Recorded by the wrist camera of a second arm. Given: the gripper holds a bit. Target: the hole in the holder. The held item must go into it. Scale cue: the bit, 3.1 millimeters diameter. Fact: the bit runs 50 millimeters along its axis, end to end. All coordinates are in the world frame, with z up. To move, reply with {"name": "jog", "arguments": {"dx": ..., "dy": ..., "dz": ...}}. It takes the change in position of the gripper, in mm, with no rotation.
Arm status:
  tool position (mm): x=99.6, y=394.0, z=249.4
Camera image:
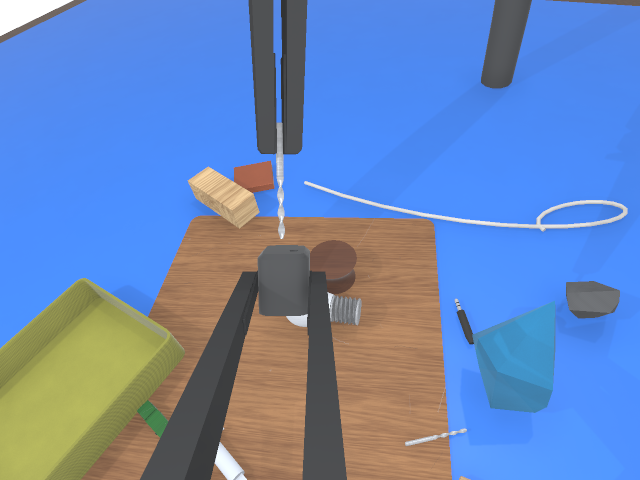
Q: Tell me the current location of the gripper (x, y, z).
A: x=99.6, y=394.0, z=249.4
